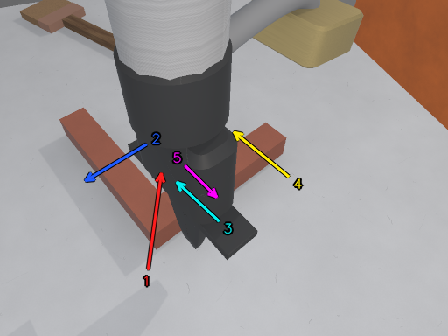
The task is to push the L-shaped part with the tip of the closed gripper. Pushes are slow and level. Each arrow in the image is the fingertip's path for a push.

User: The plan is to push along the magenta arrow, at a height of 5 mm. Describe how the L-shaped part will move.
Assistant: It slides, and turns clockwise by about 10° (seen from above).
